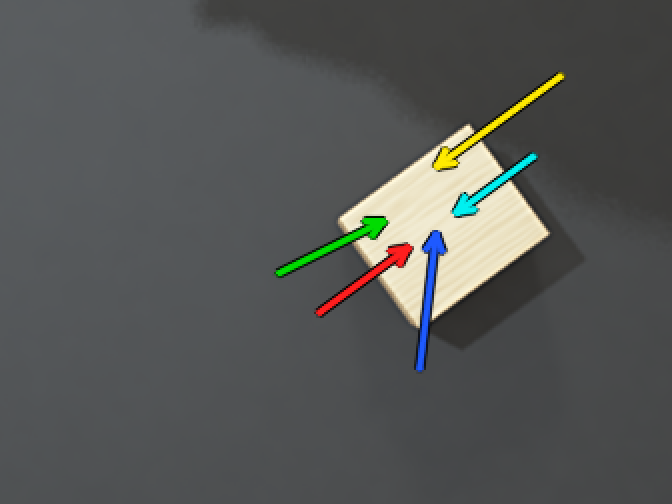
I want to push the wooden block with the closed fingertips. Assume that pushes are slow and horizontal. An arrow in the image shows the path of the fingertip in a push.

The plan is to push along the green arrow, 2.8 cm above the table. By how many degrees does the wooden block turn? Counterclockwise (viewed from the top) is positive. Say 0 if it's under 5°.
-14
